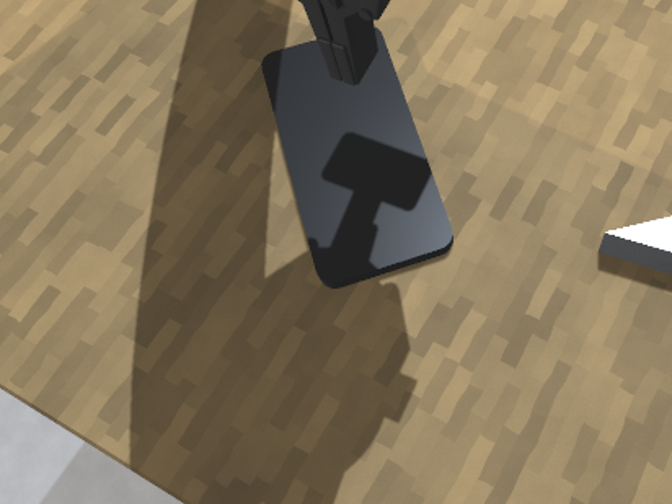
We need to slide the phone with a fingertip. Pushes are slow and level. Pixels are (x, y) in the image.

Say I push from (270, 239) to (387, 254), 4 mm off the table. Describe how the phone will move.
It slides, and turns counterclockwise by about 30° (seen from above).
